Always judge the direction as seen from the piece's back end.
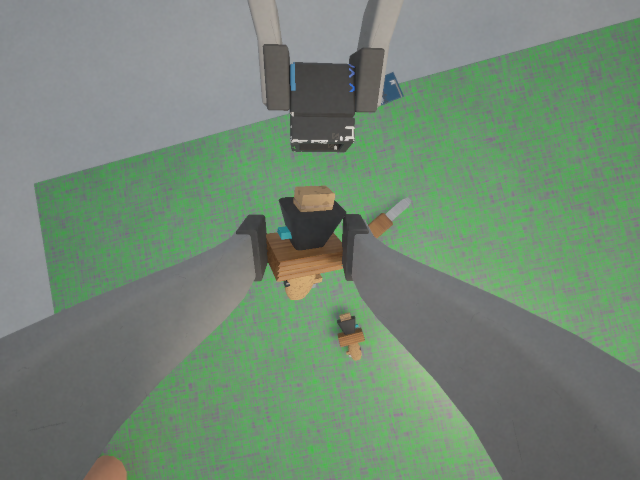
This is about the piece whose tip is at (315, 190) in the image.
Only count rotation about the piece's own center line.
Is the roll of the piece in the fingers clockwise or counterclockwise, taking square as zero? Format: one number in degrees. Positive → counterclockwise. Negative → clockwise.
-25
